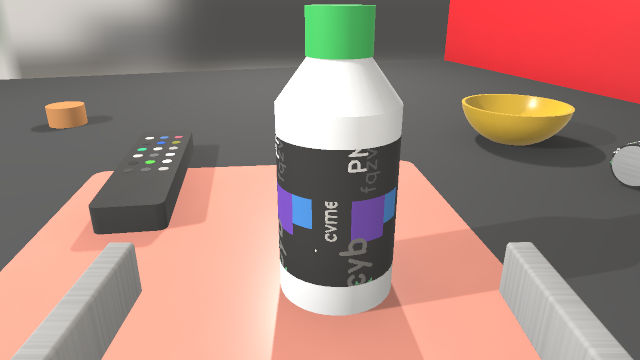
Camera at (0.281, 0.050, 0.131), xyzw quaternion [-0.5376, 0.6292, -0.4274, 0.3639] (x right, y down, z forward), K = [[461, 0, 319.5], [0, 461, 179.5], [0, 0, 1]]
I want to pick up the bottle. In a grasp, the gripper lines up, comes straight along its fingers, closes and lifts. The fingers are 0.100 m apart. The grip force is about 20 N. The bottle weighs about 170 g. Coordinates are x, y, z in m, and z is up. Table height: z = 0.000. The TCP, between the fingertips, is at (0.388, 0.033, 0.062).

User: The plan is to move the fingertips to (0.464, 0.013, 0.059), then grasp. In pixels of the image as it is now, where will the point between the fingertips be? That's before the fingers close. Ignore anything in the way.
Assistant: (338, 174)

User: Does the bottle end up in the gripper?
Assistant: Yes.

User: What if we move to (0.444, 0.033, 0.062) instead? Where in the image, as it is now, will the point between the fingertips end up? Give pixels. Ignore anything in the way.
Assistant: (297, 189)

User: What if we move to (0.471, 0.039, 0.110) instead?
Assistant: (273, 52)

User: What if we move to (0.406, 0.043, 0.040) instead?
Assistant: (280, 298)

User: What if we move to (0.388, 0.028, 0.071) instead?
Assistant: (339, 235)

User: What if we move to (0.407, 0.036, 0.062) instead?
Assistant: (300, 236)

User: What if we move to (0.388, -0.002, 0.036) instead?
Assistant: (434, 328)
